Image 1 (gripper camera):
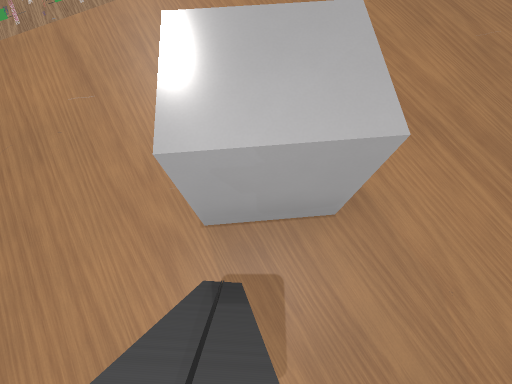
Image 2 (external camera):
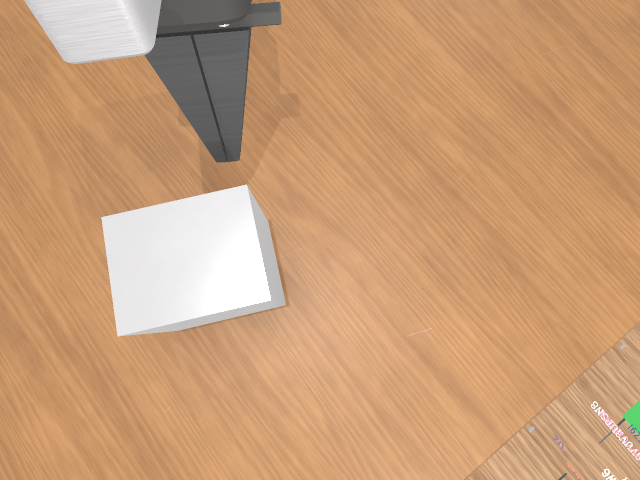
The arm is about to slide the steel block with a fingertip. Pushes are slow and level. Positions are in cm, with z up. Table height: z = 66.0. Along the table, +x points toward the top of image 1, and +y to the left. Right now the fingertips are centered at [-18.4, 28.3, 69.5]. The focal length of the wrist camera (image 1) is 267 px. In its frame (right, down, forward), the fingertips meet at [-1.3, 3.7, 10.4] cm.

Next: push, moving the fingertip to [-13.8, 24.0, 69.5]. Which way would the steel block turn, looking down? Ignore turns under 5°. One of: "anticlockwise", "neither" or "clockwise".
anticlockwise

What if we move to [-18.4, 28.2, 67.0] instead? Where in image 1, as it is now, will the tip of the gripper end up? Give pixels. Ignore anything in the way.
[231, 290]

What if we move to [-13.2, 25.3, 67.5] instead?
[289, 186]

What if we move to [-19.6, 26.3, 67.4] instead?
[272, 320]
